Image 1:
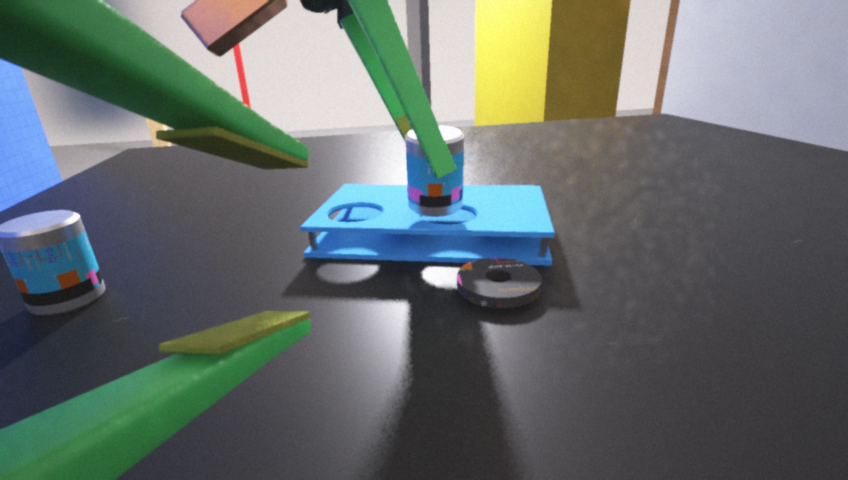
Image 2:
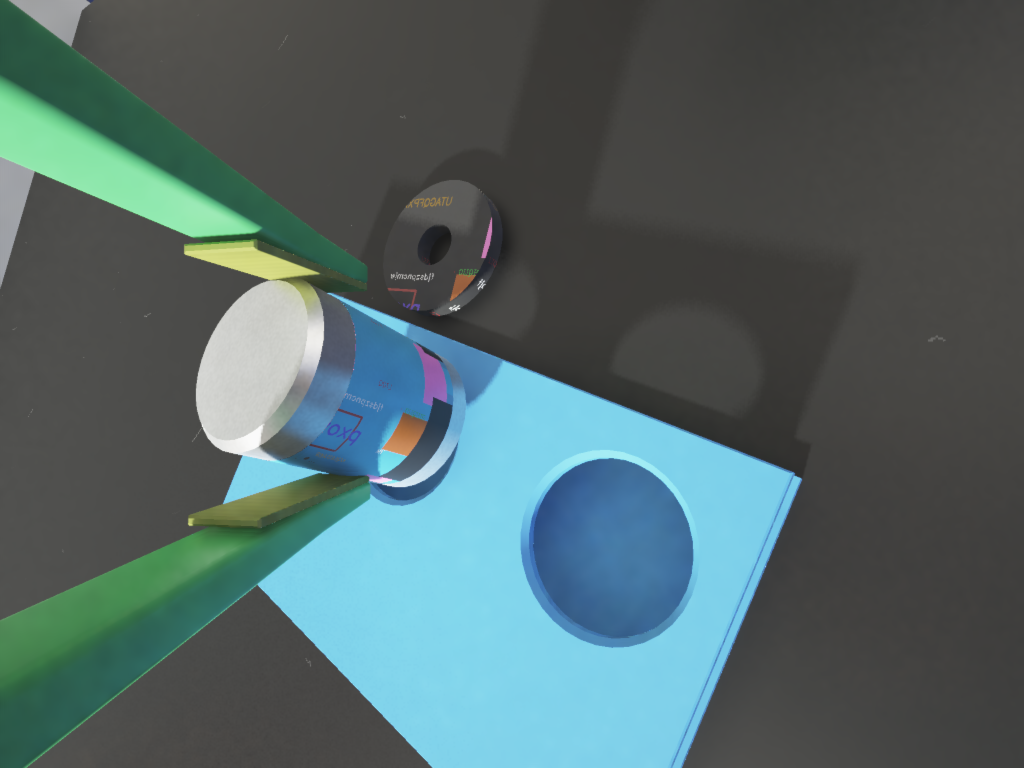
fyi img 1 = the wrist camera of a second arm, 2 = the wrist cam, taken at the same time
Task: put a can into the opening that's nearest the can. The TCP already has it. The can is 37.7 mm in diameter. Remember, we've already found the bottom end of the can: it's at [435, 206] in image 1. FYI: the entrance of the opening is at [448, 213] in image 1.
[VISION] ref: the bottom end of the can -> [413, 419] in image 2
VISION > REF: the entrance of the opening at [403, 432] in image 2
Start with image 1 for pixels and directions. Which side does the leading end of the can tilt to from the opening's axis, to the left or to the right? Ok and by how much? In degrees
Left, 1°
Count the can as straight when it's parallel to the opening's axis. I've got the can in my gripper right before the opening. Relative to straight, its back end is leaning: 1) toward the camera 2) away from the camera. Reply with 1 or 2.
1
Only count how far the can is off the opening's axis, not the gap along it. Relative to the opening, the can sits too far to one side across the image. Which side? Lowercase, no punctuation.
left
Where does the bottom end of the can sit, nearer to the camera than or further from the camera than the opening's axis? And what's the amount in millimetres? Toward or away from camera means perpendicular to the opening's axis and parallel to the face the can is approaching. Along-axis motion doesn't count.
Nearer, 5.3 mm
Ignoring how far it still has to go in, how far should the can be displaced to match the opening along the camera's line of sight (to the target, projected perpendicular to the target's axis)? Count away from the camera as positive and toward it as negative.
+5.3 mm
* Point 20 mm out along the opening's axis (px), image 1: [448, 185]
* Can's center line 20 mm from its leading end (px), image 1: [435, 178]
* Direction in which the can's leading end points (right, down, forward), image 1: [0.02, 0.88, 0.48]
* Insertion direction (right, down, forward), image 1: [0.03, 0.92, 0.40]
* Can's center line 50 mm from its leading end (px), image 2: [252, 358]
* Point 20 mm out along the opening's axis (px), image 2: [351, 422]
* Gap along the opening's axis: 7.3 mm
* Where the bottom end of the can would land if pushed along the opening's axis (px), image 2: [430, 422]
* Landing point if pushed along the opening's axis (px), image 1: [435, 216]
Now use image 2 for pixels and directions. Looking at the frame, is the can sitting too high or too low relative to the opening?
Too high
